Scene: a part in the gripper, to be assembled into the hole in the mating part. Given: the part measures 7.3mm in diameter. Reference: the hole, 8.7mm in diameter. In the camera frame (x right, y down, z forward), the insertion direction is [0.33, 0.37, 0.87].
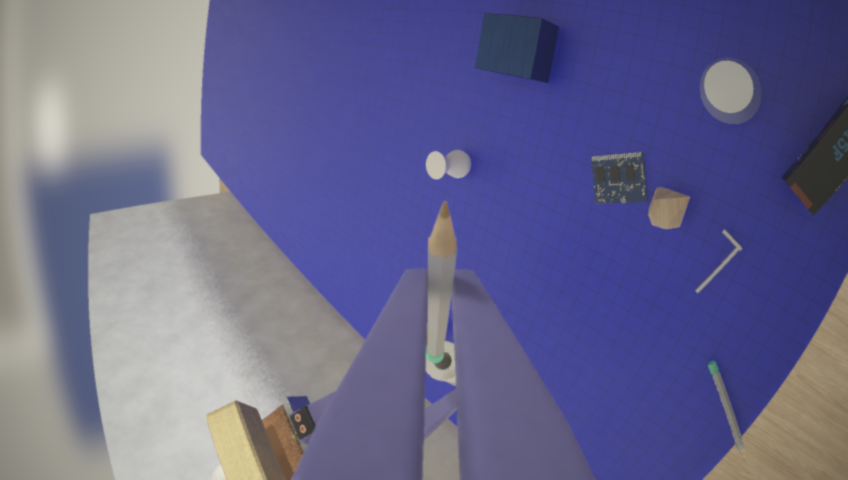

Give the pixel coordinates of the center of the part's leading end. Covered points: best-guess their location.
[434, 355]

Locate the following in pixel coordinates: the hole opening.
[442, 360]

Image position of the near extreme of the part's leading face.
[440, 357]

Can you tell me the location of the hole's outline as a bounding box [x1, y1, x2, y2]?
[433, 351, 451, 369]

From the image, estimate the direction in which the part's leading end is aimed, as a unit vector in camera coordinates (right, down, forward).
[0.01, 0.52, 0.85]

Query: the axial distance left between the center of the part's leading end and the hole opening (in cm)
1.62 cm

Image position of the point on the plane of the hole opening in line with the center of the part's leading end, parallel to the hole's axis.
[445, 359]

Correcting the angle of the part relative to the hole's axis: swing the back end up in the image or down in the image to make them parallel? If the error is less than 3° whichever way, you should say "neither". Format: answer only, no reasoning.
down

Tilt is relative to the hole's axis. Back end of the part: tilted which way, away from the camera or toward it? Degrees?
Toward the camera, 14°

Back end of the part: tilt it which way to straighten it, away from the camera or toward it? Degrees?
Away from the camera, 14°

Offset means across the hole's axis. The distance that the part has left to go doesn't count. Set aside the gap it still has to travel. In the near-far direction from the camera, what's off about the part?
It's too near the camera.

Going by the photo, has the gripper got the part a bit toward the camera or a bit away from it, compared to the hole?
A bit toward the camera, 1.0 mm.

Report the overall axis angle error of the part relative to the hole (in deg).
20°
